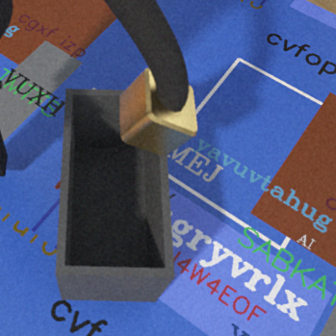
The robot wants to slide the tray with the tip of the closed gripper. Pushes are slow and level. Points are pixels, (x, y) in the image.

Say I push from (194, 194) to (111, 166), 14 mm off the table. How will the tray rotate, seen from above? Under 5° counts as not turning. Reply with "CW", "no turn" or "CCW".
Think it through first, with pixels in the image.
In the image, it goes mostly left.
The center of mass is at (111, 200). Projected to the push's height, it's at (110, 207).
The push's line passes above the center of mass.
Pushing left, above the center of mass, turns it counterclockwise.
Answer: CCW
